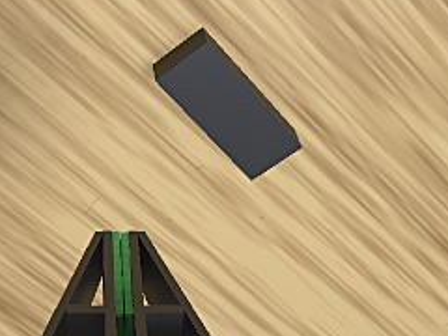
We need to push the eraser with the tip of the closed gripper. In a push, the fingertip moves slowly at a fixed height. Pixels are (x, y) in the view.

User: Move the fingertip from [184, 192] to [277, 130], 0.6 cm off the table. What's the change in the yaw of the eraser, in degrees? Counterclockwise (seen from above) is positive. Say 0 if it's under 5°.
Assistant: 39
